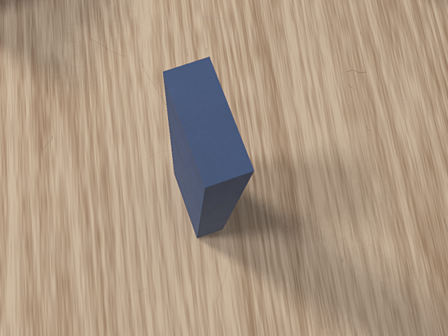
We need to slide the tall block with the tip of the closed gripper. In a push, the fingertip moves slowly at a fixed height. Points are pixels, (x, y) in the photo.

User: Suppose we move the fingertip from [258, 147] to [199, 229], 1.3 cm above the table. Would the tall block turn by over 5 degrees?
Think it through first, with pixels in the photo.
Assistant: In the photo, it goes mostly down.
The center of mass is at [201, 172]. Projected to the push's height, it's at [198, 196].
The push's line passes right of the center of mass.
Pushing down, right of the center of mass, turns it clockwise.
Answer: Yes.
